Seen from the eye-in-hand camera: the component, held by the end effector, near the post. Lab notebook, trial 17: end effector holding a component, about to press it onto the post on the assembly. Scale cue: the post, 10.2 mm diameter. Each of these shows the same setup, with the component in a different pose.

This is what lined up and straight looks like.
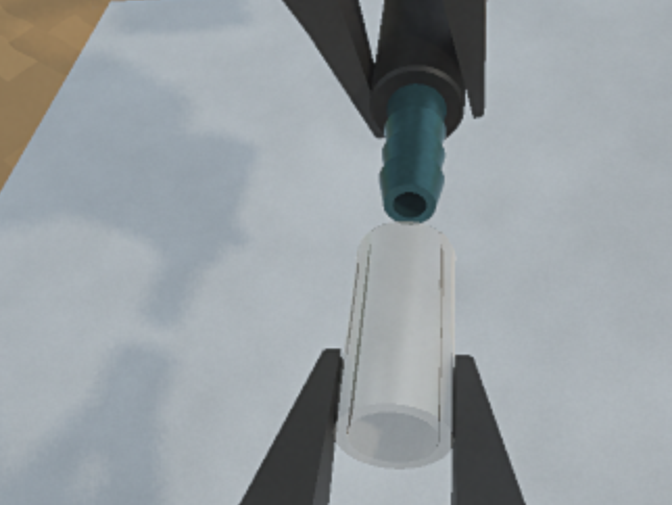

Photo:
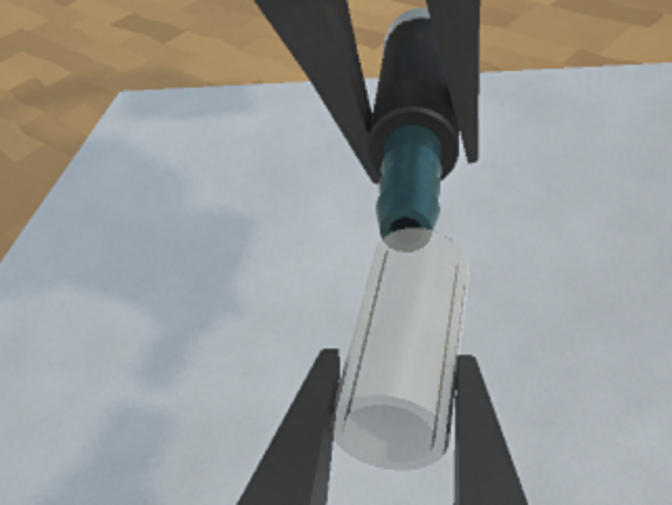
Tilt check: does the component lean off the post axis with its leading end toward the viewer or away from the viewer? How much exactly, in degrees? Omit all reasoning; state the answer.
toward, 4°
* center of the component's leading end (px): (420, 265)
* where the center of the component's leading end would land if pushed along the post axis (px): (422, 226)
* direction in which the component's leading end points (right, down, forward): [0.17, -0.67, 0.72]
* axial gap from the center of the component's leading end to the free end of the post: 9.7 mm

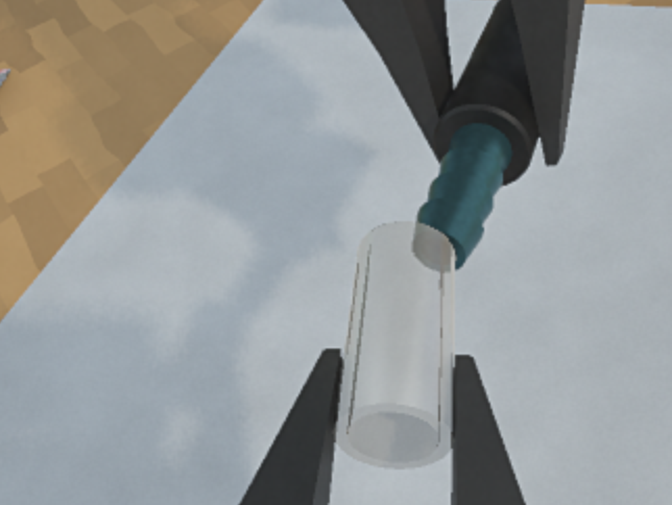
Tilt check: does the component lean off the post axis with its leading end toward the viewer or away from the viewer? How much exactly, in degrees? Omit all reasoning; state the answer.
away, 4°
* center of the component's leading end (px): (406, 256)
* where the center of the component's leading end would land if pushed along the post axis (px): (412, 242)
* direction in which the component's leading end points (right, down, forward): [0.09, -0.73, 0.67]
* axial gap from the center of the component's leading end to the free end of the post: 2.9 mm

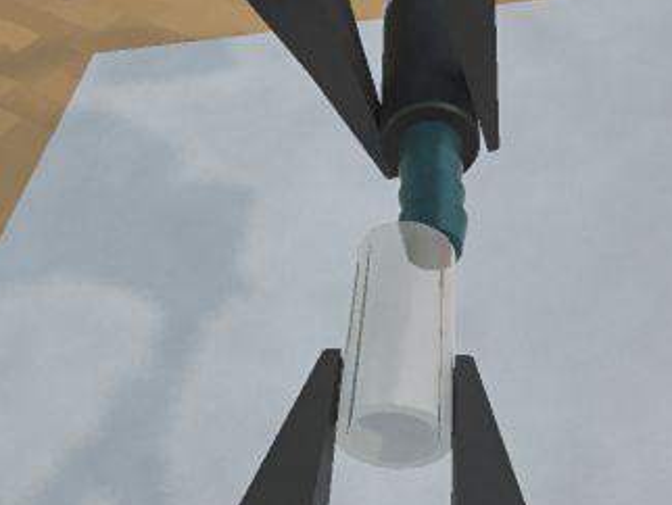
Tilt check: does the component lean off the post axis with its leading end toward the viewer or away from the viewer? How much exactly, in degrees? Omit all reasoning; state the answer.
toward, 2°
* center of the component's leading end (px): (406, 256)
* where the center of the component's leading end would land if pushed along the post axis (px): (406, 253)
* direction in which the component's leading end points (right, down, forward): [0.09, -0.73, 0.67]
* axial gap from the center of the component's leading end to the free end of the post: 0.6 mm

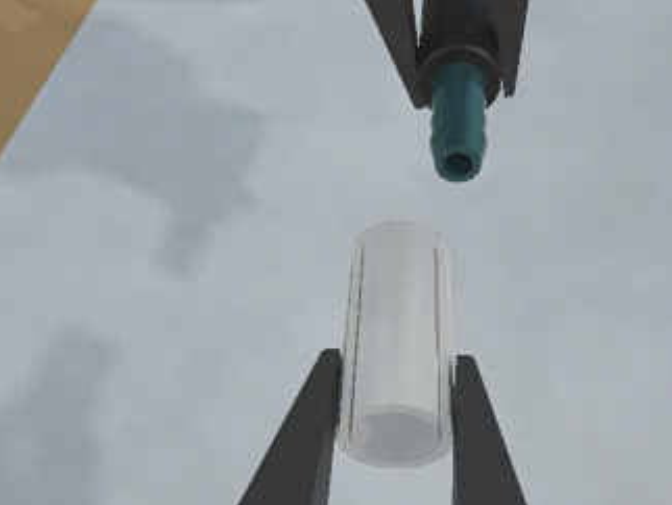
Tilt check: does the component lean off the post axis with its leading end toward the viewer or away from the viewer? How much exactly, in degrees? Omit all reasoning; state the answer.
0°
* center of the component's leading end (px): (399, 255)
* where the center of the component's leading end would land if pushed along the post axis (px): (409, 130)
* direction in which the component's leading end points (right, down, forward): [0.05, -0.74, 0.68]
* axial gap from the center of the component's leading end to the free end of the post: 29.5 mm

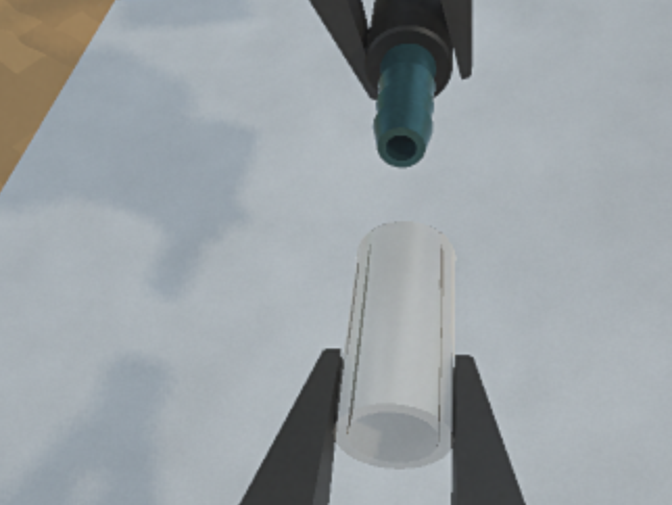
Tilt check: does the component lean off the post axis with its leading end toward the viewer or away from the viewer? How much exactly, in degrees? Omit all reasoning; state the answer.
toward, 1°
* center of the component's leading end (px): (406, 256)
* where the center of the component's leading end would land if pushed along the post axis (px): (413, 148)
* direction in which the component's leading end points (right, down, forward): [0.09, -0.73, 0.67]
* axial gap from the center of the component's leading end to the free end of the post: 25.3 mm

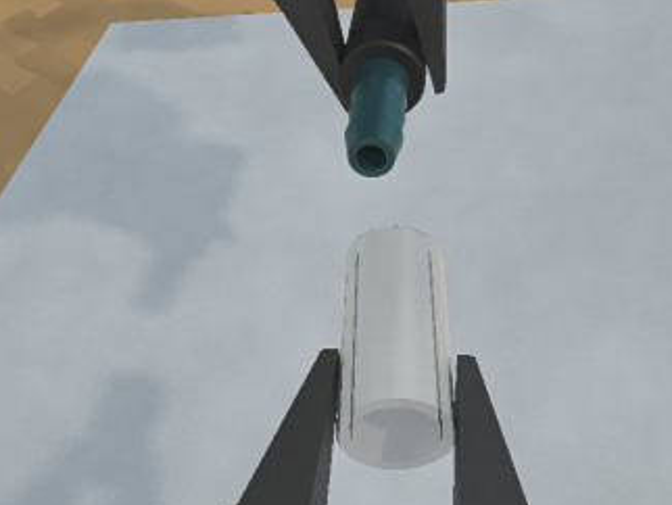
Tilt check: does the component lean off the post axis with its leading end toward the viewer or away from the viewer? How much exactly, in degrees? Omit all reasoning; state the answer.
away, 1°
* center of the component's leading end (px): (393, 262)
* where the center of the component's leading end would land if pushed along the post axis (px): (403, 158)
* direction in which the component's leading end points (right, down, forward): [0.02, -0.69, 0.72]
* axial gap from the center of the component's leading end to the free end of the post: 25.6 mm

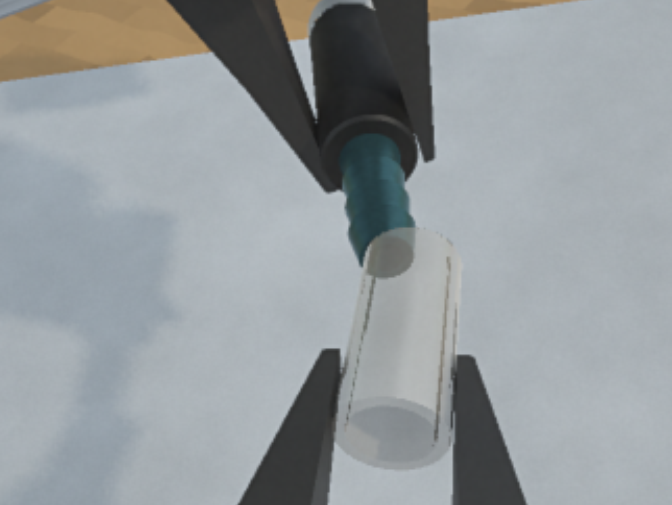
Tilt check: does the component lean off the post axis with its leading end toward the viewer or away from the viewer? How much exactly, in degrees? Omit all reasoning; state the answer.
away, 2°
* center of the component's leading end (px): (412, 264)
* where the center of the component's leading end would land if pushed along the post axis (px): (411, 255)
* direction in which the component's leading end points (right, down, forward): [0.13, -0.68, 0.72]
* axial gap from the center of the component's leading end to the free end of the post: 1.8 mm
